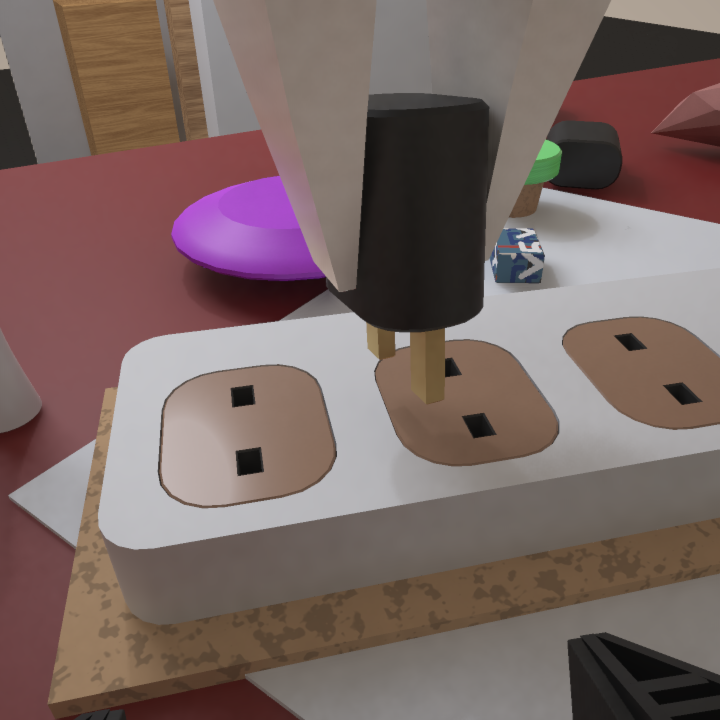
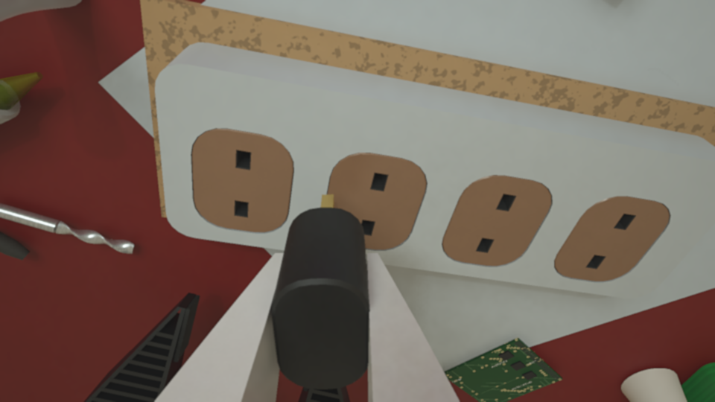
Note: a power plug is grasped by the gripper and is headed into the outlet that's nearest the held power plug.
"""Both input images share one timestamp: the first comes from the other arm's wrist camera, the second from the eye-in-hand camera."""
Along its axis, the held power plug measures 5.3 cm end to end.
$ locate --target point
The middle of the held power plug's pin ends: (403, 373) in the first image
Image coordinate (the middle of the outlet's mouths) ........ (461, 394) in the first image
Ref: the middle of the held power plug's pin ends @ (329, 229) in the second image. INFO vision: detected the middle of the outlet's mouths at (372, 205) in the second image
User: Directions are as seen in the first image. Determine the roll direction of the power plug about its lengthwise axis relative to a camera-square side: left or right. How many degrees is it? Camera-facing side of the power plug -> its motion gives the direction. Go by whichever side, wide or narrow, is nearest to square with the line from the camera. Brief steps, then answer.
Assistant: Across its tip, its midline runs from (394, 376) to (411, 371)
Square to the camera, that would run from (393, 374) to (412, 373)
So it's rolled about 25° right
Answer: Right, 25°

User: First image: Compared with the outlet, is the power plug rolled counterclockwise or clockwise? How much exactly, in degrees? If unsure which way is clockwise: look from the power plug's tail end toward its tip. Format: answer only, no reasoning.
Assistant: Counterclockwise, 11°

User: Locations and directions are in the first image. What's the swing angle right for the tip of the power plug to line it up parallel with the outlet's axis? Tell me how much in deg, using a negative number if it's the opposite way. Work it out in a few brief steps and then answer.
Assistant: Tip at (403, 373)
50 mm back along its center line: (395, 120)
If it were straight, that would be at (408, 128)
The difference has a component of 15.6 px left
At about 5.86 px/mm, that's 15.6 / 5.86 = 2.7 mm
Its tail end leans asin(2.7 / 50) = 3° that way, so its tip points right
Answer: -3

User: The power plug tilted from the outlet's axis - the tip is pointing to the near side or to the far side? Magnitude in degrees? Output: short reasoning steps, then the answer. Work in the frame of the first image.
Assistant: If it were straight, the power plug would be seen about 54° from end-on
It's seen about 63° from end-on
Its tail end leans 63 - 54 = 9° to the far side, so its tip points to the near side
Answer: Near side, 9°

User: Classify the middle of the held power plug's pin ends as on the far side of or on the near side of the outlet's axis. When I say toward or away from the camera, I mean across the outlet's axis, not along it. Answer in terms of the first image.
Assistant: Near side

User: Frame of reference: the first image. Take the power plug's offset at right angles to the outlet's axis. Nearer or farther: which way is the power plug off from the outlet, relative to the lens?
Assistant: Nearer
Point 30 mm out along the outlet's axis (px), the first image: (472, 276)
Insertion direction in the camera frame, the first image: [0.01, 0.83, 0.56]
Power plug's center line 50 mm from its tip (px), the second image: (322, 331)
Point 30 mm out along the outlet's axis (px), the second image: (375, 262)
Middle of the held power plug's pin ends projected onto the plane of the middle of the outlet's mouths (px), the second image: (330, 209)
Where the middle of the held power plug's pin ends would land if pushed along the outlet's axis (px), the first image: (402, 417)
